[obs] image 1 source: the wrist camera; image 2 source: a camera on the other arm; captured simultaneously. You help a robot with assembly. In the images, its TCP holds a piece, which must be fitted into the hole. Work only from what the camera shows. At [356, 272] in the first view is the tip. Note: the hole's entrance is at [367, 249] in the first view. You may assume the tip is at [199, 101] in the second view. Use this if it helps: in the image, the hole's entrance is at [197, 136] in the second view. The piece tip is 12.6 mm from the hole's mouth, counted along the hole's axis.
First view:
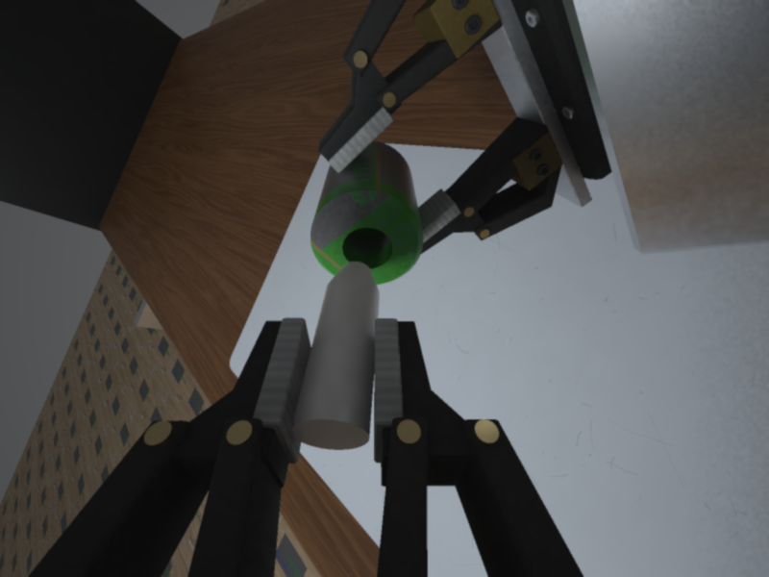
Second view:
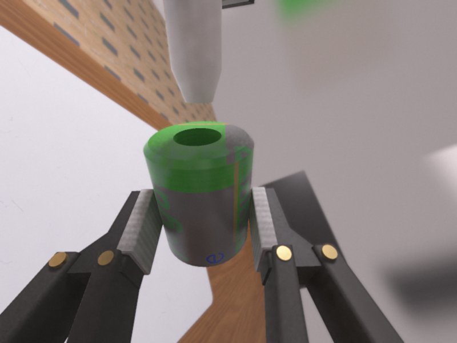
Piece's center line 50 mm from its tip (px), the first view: [334, 407]
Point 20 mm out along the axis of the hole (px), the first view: [366, 283]
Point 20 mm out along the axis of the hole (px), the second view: [192, 81]
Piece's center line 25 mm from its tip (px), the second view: [193, 19]
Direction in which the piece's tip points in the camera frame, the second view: [0.00, 0.88, 0.48]
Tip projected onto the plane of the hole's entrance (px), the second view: [201, 132]
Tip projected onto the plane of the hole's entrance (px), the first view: [357, 252]
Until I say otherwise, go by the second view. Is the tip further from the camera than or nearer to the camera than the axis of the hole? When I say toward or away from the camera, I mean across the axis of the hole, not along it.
Further
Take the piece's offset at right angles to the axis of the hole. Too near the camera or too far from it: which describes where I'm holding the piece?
Too far from it.
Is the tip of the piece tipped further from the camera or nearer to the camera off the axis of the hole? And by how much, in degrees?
Nearer, 3.9°
